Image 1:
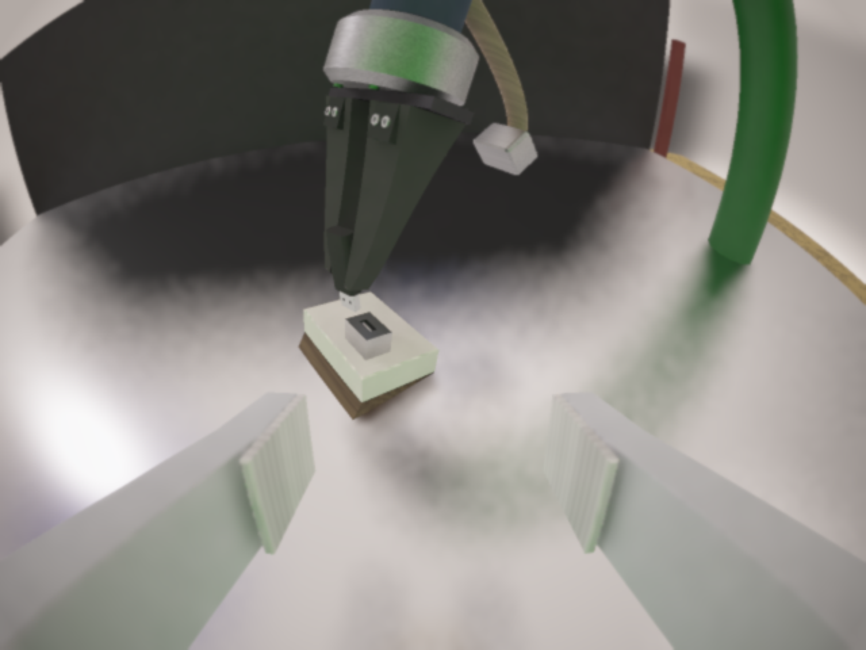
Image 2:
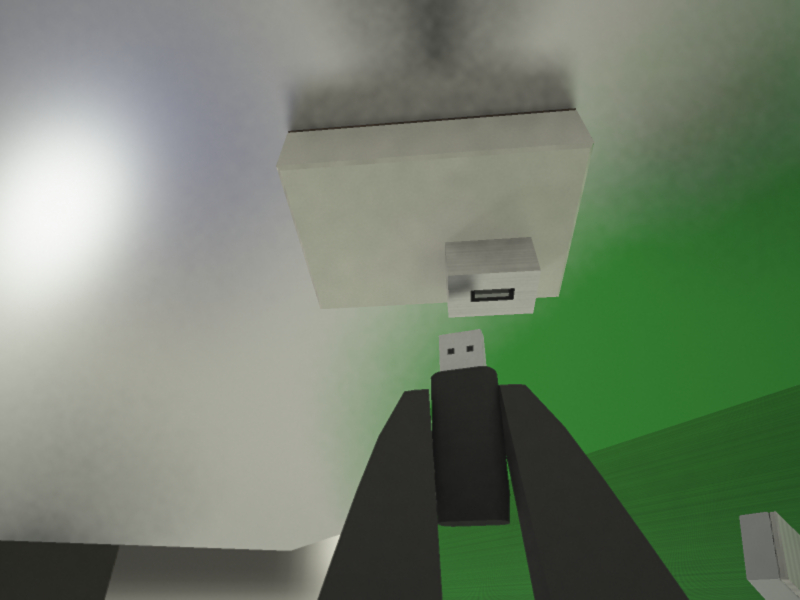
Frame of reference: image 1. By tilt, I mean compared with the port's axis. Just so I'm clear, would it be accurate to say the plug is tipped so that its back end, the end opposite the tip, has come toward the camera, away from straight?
Yes
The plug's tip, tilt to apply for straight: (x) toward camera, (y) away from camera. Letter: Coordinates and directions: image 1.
x
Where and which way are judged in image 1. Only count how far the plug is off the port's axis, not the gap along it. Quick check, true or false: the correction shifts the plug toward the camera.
True
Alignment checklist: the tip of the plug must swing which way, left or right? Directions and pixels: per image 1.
left
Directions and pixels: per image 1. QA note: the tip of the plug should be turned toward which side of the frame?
Left
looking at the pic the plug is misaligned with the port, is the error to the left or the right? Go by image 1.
to the left
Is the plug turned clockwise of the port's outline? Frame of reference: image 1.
No.
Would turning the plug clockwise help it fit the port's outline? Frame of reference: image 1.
Yes.
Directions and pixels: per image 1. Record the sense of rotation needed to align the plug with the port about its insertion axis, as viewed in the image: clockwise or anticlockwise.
clockwise
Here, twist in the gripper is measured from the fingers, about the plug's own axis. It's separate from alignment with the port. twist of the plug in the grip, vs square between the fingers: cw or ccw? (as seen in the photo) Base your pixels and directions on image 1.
ccw
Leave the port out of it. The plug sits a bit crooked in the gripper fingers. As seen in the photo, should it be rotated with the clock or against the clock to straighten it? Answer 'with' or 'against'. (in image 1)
with
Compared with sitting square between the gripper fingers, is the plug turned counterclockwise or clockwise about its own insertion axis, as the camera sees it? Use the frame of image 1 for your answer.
Counterclockwise
